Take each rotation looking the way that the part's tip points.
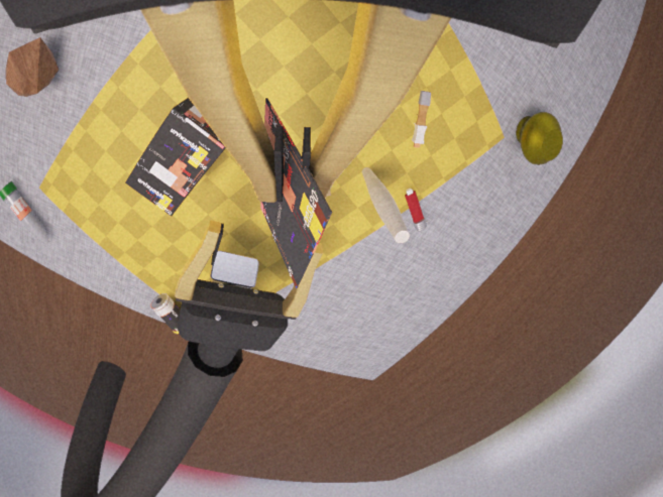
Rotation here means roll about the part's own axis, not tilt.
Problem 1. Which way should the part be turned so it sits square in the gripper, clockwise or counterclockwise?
clockwise
